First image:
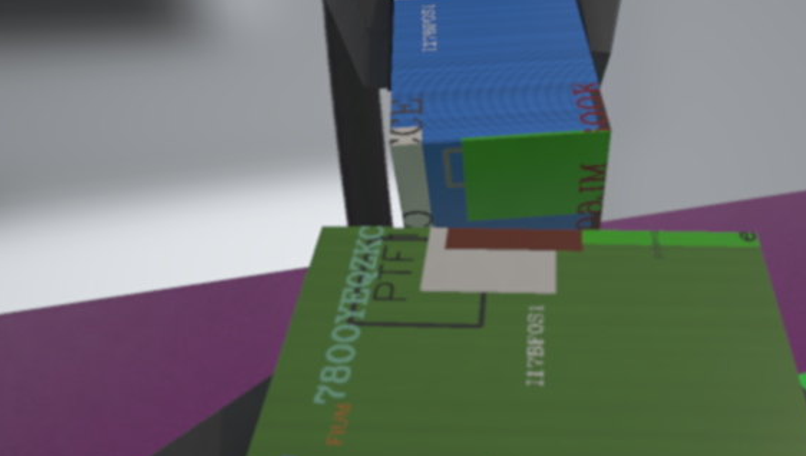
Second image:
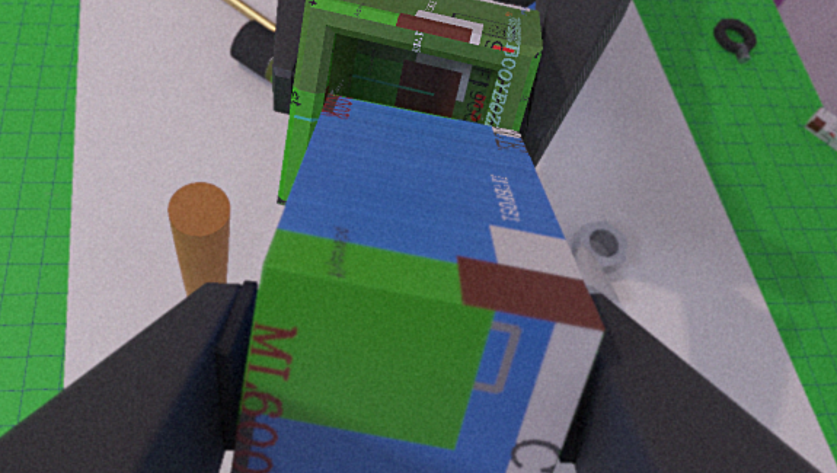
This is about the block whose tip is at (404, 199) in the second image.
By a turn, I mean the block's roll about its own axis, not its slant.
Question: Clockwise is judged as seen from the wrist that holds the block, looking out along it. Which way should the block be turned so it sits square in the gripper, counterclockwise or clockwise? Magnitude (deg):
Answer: 10.6° counterclockwise

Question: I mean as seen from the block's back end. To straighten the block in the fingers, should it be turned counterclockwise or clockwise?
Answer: Counterclockwise

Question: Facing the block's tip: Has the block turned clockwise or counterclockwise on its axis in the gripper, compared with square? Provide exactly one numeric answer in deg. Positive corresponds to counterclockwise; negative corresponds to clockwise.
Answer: 10.6

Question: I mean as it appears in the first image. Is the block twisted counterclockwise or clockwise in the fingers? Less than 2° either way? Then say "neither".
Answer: Counterclockwise
